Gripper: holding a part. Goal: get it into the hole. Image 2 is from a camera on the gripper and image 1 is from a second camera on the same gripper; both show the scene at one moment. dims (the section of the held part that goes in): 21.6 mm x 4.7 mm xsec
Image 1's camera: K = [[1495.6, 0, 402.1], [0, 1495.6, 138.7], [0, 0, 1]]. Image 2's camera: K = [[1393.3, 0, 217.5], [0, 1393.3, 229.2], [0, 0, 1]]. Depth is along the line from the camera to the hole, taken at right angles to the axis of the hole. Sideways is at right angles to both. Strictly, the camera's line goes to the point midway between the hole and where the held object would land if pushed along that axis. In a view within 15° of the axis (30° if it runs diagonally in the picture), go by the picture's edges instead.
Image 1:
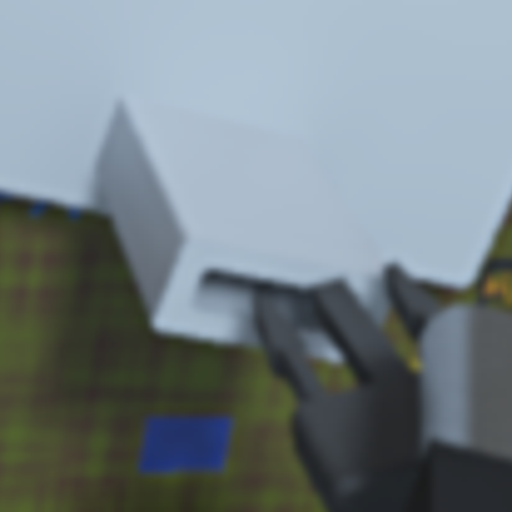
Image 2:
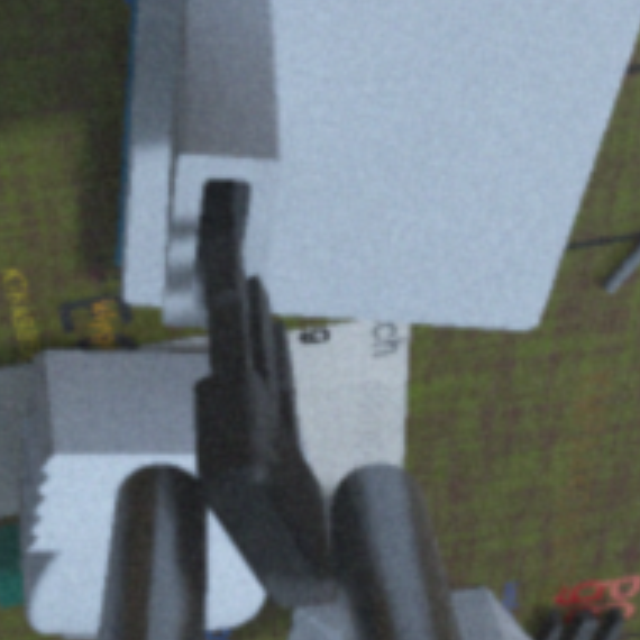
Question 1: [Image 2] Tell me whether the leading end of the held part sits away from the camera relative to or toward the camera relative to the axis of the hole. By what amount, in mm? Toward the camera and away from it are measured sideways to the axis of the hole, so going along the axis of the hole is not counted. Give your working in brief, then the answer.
Image 2: tip at [246, 287], hole at [219, 247]
Image 1: tip at [327, 294], hole at [279, 304]
Let g be the gap along the axis, d the offset away from image 2's camera, and s the offset to the right in image 2
s ≈ 3.4 mm
In image 2 it looks 5.3 mm out along the axis: 0.67 g + 0.75 d - 0.01 s = 5.3
In image 1 it looks 5.8 mm across the axis (right is positive): 0.78 d + 0.63 s = 5.8
Solving: g = 2.7 mm, d = 4.7 mm
=> away, 4.7 mm
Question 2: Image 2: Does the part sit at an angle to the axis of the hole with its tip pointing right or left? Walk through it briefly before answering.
Tip at [246, 287]
30 mm back along its center line: [262, 468]
If it were straight, that would be at [250, 467]
The difference has a component of 11.4 px right
At about 8.69 px/mm, that's 11.4 / 8.69 = 1.3 mm
Its back end leans asin(1.3 / 30) = 2° that way, so its tip points left
=> left
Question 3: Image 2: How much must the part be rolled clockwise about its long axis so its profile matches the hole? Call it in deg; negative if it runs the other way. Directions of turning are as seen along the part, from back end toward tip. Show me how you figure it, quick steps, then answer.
Across its tip, its midline runs from [229, 293] to [263, 282]
Matched to the hole, that would run from [228, 287] to [264, 288]
So it's rolled about 27° counterclockwise
=> 27
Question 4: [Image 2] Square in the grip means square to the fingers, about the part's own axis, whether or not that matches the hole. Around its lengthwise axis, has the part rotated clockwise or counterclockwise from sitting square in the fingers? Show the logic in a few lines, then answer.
Across its tip, its midline runs from [229, 293] to [263, 282]
Square in the fingers, that would run from [228, 288] to [264, 287]
So it's rolled about 22° counterclockwise
=> counterclockwise
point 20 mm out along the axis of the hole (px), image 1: [327, 393]
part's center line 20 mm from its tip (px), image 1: [383, 377]
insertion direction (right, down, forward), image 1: [-0.34, -0.42, 0.84]
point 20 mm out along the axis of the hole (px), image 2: [220, 358]
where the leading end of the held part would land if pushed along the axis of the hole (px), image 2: [246, 273]
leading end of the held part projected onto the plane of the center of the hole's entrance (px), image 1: [321, 283]
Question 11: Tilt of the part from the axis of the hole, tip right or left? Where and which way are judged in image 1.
left
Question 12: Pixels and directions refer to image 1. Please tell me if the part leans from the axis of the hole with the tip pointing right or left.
left
